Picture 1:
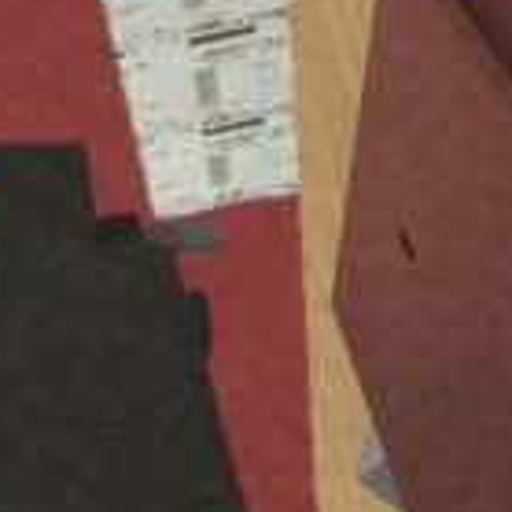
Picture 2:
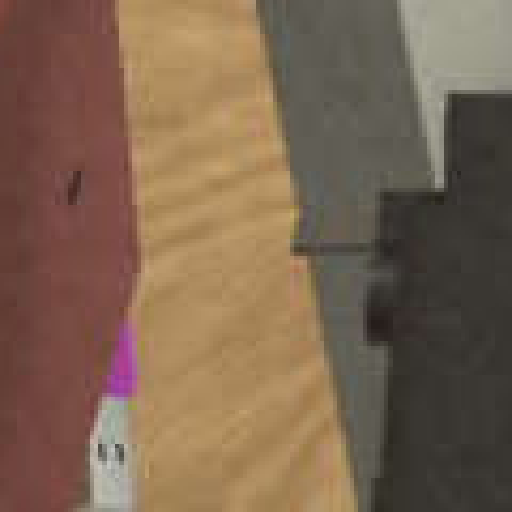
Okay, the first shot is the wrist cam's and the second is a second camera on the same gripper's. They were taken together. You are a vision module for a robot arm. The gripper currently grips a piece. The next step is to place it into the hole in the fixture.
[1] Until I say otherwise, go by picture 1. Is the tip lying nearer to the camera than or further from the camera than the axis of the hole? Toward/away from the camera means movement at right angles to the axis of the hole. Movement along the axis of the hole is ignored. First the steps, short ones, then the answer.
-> Picture 1: tip at (219, 233), hole at (406, 244)
Picture 2: tip at (294, 236), hole at (74, 187)
Let g be the gap along the axis, d the offset away from picture 1's camera, and s the offset downward in picture 1
s ≈ -0.8 mm
In picture 1 it looks 16.2 mm out along the axis: 0.96 g + 0.28 d = 16.2
In picture 2 it looks 3.6 mm across the axis (down is positive): -0.92 d - 0.39 s = 3.6
Solving: g = 17.9 mm, d = -3.6 mm
Answer: Nearer
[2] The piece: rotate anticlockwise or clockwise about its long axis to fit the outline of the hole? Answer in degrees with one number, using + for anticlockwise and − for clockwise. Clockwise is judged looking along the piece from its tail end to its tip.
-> -6
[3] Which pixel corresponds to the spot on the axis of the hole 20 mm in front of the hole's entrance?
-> (191, 241)
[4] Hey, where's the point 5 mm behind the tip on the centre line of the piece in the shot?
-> (164, 239)
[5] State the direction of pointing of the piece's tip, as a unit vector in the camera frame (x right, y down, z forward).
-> [0.99, -0.10, -0.05]
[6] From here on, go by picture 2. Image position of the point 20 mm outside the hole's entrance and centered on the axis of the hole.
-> (321, 191)
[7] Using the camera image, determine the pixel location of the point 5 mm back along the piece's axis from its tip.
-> (356, 232)
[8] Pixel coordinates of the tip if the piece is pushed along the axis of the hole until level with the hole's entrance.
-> (70, 233)
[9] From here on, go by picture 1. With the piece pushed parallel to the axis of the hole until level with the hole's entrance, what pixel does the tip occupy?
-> (418, 236)
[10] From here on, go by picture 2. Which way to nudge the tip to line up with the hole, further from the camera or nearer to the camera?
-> Further
